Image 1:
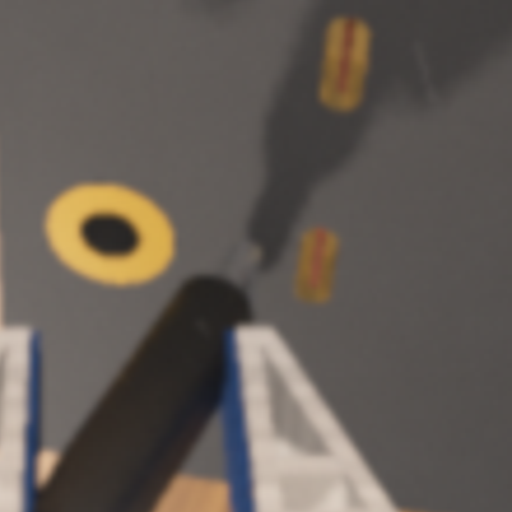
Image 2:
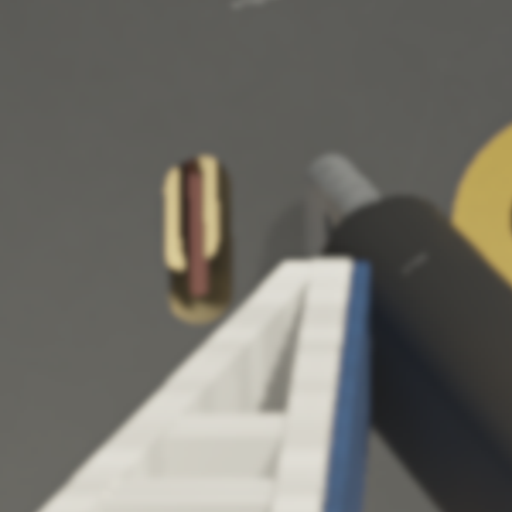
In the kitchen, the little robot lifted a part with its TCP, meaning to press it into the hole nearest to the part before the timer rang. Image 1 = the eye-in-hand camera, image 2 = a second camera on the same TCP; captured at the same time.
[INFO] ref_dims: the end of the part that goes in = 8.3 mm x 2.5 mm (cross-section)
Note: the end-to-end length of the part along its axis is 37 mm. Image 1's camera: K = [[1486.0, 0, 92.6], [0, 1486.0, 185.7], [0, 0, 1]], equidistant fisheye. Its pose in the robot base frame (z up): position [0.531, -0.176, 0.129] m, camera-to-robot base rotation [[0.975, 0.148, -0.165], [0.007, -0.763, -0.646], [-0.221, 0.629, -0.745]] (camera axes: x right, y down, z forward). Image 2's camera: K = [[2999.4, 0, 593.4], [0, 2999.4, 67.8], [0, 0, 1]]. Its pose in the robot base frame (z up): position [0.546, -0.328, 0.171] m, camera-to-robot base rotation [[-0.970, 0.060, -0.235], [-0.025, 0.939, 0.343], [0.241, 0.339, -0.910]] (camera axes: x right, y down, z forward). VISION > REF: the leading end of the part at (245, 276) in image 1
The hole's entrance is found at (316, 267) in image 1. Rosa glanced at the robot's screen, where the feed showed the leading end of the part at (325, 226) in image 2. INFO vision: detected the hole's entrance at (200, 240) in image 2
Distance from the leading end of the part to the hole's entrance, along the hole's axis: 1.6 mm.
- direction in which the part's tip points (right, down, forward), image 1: [0.44, -0.51, 0.74]
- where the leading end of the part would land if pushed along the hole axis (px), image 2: (321, 214)
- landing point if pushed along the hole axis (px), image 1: (247, 264)

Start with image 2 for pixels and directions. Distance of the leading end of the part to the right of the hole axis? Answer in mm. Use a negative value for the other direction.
6.2

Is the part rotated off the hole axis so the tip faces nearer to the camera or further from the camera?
nearer

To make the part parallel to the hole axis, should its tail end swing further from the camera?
no

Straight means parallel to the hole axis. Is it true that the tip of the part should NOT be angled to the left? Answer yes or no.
yes

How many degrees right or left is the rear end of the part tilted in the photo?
11.3° right.
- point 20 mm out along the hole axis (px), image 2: (255, 416)
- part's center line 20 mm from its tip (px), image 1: (153, 415)
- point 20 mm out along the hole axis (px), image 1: (287, 434)
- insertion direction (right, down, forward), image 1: [0.22, -0.63, 0.75]

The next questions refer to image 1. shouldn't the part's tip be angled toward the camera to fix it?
yes

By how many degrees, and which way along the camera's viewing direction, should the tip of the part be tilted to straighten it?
4.2° toward the camera
